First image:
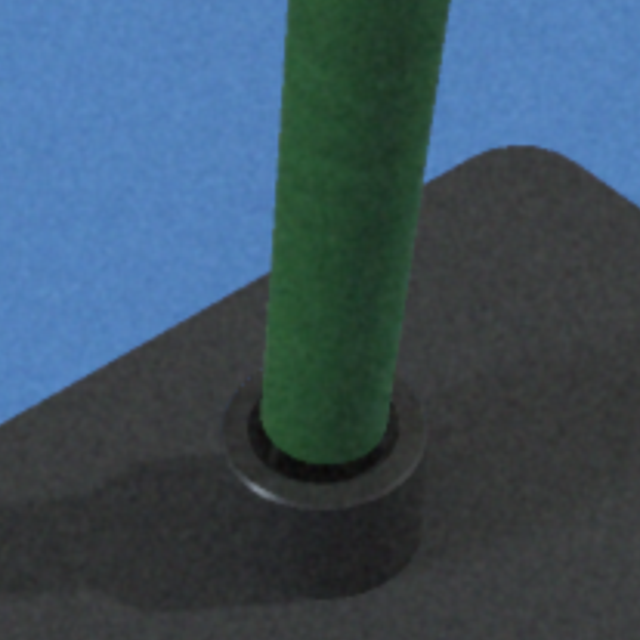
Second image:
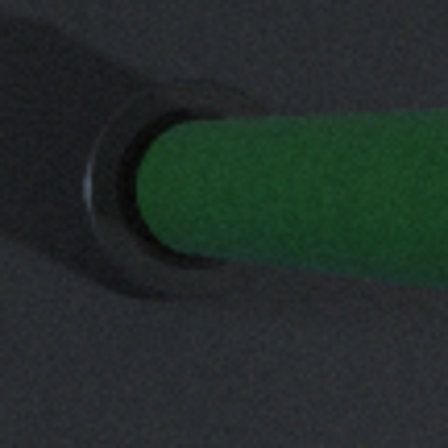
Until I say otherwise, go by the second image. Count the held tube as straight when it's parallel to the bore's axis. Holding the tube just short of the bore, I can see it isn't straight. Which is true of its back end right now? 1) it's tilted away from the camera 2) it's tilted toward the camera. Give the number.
1
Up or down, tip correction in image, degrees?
Down 5°
